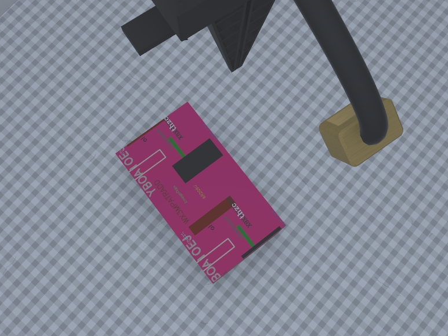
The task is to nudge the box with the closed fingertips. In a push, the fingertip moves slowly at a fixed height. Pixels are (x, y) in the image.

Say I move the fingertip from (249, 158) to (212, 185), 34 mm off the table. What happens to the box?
It slides along with almost no turn.

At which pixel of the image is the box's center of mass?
(200, 194)
